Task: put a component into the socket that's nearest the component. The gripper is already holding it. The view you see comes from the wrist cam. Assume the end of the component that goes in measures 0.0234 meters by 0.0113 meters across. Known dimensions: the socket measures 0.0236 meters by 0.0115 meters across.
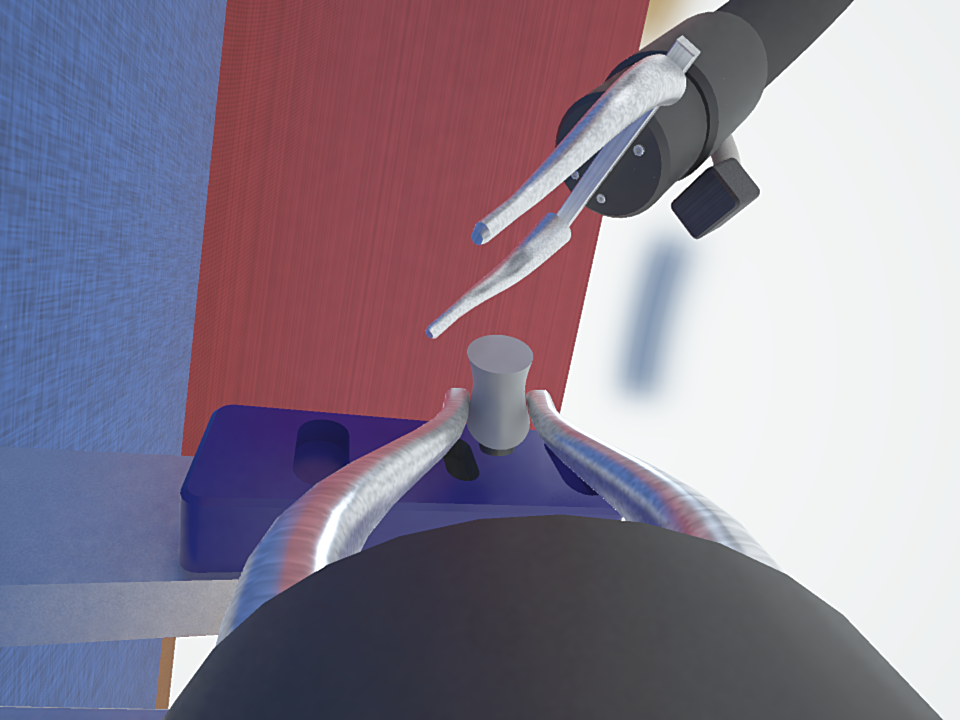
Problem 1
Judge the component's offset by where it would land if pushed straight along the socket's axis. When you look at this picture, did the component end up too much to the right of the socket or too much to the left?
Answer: right
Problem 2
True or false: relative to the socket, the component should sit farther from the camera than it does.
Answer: True
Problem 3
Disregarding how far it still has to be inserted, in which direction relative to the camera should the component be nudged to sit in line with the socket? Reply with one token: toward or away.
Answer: away
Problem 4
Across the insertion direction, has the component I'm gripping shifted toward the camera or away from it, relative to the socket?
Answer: It has shifted toward the camera.
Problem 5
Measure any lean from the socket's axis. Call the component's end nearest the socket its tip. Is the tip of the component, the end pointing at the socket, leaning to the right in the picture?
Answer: Yes
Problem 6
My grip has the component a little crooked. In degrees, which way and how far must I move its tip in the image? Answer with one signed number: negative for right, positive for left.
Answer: 15.0°
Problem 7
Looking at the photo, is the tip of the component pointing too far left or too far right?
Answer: It's pointing too far right.
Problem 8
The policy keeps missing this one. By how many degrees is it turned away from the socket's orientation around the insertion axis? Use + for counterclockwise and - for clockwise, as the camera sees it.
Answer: -16.2°
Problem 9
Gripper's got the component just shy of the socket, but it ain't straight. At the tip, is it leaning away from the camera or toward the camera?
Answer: Toward
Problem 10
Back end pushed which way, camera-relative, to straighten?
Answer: Toward the camera.
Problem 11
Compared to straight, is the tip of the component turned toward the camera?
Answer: Yes
